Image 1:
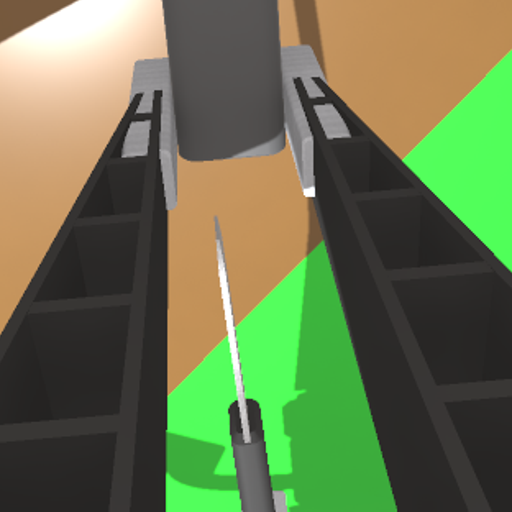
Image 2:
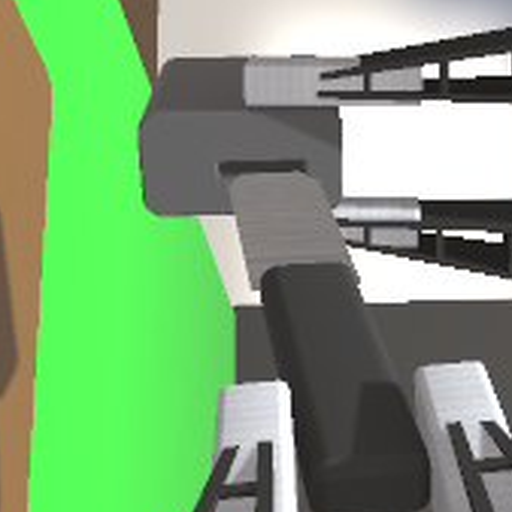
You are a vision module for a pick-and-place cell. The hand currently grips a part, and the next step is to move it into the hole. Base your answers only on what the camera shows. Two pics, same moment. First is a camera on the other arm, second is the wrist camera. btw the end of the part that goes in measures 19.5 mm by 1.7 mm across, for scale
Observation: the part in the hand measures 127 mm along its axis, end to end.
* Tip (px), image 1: (216, 227)
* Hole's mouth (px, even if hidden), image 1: (234, 122)
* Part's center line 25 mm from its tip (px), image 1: (228, 308)
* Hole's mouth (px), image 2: (262, 169)
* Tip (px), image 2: (270, 174)
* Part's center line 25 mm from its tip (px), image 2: (283, 214)
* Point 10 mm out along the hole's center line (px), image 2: (262, 181)
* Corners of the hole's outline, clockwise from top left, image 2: (217, 163), (305, 161), (305, 176), (218, 178)
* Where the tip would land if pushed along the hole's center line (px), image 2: (269, 140)
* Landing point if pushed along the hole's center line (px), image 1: (207, 128)

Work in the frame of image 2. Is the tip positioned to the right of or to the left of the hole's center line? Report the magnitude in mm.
2 mm right

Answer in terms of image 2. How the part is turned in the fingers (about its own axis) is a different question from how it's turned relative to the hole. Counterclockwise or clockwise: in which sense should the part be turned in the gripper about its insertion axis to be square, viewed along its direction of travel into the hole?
Counterclockwise

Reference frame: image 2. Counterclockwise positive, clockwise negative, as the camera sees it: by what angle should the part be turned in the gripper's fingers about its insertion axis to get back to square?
5°

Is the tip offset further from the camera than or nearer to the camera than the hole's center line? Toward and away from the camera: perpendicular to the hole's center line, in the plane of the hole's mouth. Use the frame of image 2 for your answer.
Nearer

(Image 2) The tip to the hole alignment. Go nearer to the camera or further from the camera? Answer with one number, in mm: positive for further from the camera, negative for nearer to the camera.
7

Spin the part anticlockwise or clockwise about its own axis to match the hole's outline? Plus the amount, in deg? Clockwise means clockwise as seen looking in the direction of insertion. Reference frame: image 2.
1° anticlockwise

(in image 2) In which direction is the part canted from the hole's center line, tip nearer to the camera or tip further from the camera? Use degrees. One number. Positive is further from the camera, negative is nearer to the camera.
-3

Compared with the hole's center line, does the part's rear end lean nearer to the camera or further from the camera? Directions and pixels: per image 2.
Further

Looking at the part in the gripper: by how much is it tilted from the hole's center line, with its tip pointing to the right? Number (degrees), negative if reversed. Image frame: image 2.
-6
